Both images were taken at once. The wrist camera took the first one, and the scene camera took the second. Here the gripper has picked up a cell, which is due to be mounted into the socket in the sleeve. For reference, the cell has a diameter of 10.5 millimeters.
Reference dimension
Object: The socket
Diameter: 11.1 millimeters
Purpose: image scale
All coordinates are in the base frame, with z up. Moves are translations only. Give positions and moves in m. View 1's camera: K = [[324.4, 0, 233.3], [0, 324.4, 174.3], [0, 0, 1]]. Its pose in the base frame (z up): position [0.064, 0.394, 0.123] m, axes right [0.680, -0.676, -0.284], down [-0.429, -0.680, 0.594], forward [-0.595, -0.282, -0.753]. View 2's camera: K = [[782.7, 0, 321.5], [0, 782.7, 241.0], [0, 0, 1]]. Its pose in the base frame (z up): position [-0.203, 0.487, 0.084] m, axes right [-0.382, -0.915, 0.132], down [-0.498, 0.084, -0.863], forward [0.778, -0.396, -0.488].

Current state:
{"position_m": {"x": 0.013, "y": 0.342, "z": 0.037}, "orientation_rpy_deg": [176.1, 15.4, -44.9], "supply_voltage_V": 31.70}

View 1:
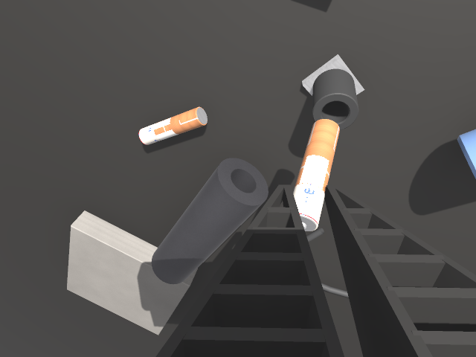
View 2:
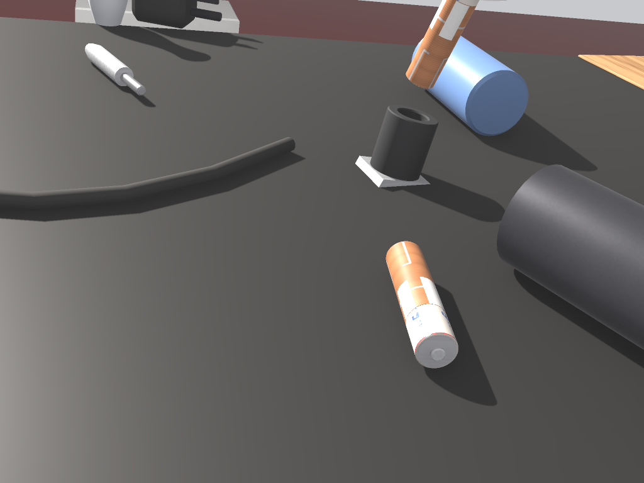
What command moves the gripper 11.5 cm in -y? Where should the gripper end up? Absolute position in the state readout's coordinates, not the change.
{"x": 0.013, "y": 0.227, "z": 0.037}
